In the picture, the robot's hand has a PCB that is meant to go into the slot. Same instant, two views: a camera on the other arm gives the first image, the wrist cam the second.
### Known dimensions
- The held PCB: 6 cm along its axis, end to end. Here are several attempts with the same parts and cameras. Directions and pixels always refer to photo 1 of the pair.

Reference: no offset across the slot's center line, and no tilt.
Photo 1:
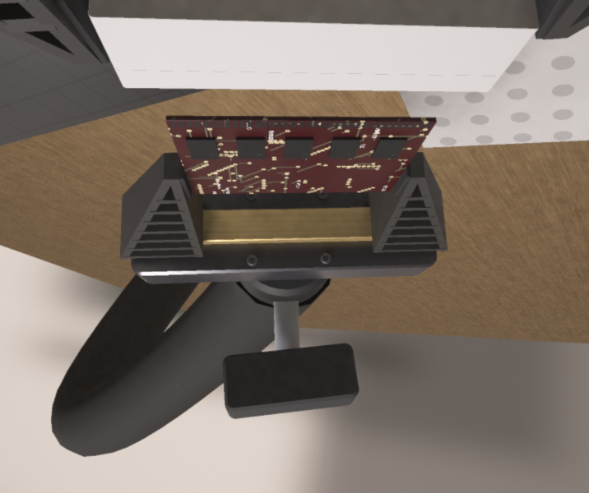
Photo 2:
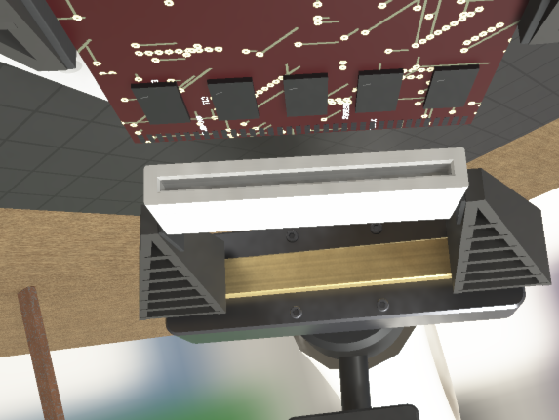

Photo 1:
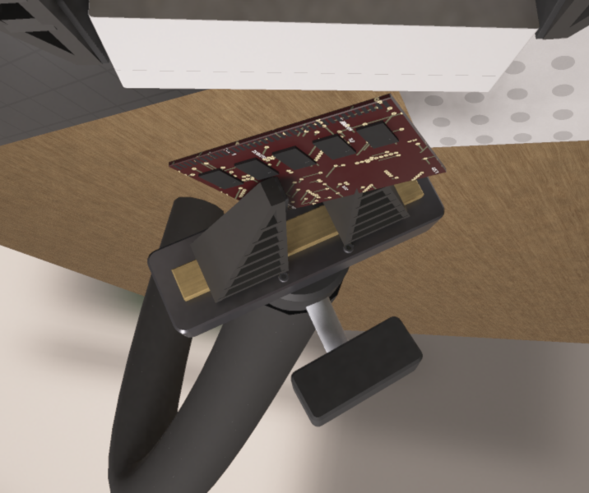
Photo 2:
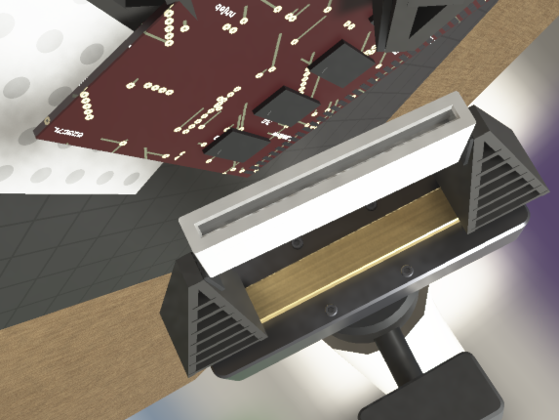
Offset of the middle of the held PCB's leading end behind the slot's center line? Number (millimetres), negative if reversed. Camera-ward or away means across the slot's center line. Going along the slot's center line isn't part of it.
-1
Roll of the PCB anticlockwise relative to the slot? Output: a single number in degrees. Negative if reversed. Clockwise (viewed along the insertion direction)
-2
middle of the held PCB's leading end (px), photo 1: (268, 132)
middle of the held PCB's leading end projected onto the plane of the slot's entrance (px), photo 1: (269, 66)

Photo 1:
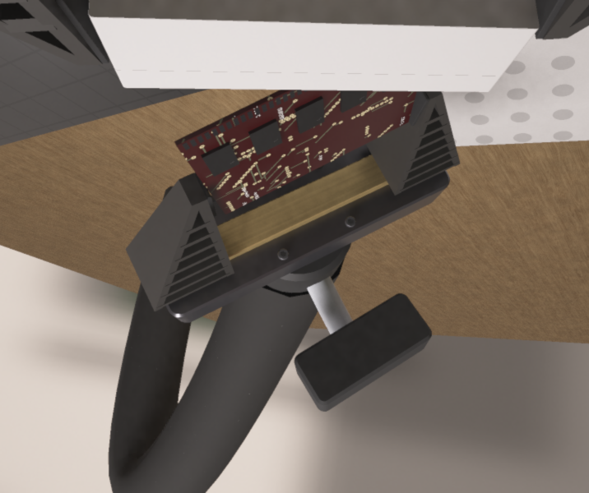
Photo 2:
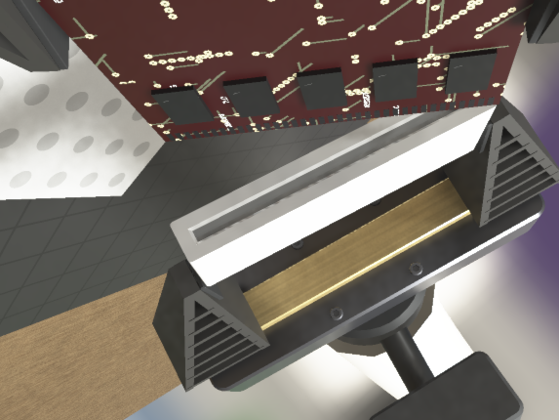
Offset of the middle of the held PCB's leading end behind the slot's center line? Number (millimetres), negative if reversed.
+5
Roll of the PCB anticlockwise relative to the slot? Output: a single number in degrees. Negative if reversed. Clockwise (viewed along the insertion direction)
-25
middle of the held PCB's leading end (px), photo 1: (307, 78)
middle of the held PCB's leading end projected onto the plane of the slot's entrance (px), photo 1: (312, 48)

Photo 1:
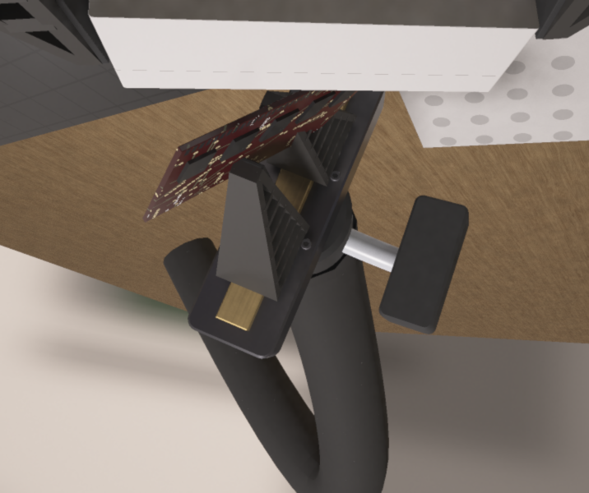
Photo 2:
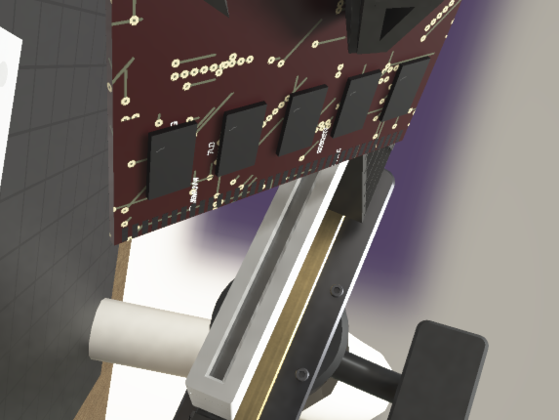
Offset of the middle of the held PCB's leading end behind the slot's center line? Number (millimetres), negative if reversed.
+3
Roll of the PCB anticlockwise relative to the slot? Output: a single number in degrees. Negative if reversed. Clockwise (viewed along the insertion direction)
-33
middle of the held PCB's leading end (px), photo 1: (302, 92)
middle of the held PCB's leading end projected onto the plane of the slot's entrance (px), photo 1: (307, 54)

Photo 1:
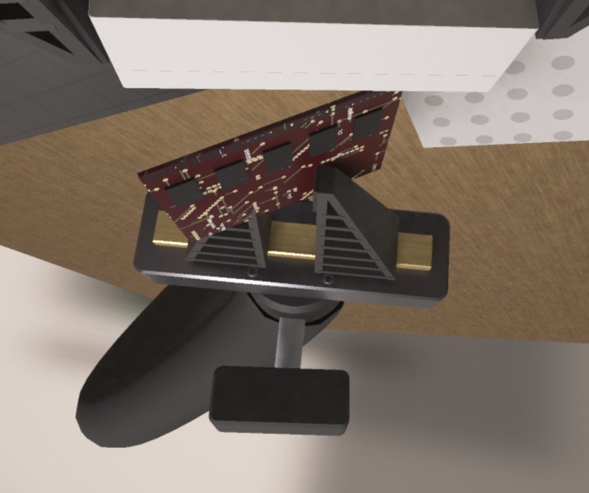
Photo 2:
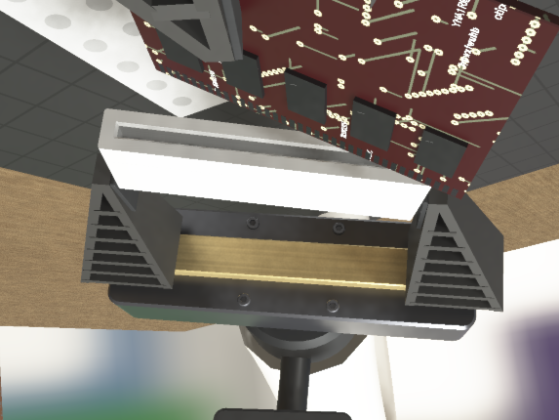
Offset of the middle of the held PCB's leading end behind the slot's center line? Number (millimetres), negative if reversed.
-6
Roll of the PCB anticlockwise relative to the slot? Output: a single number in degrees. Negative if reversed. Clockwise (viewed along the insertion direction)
-20
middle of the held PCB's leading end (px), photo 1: (275, 124)
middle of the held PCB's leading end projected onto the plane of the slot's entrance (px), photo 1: (277, 86)
